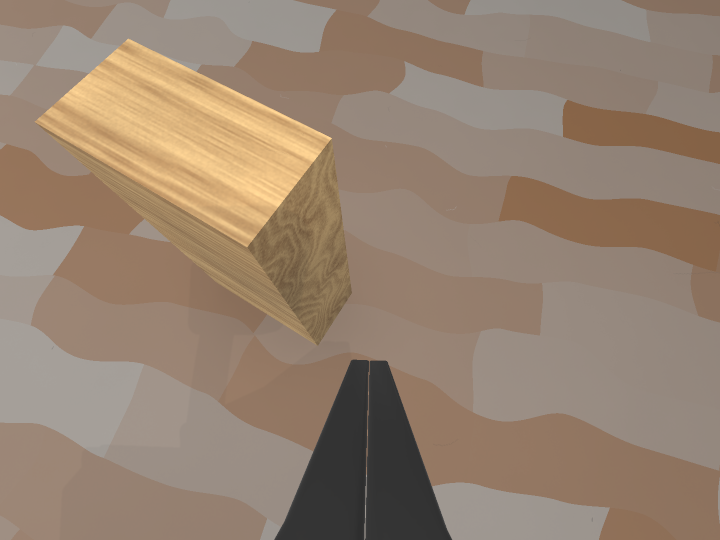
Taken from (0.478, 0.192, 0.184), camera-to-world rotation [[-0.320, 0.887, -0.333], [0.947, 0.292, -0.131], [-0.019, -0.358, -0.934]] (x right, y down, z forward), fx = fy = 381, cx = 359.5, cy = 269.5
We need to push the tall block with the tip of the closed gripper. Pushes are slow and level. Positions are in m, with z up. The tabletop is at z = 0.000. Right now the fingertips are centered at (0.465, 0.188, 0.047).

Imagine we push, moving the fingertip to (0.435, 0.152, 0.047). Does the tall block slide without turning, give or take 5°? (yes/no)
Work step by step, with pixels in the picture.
The push goes from (369, 372) to (302, 267).
In the picture, it goes mostly up.
The center of mass is at (251, 239). Projected to the push's height, it's at (259, 251).
The push's line passes right of the center of mass.
Pushing up, right of the center of mass, turns it counterclockwise.
Answer: no

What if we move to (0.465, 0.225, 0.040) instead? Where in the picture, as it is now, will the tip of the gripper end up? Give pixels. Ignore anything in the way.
(468, 408)

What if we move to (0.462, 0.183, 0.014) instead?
(358, 371)

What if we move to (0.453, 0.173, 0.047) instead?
(339, 326)

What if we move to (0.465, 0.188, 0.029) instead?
(368, 376)
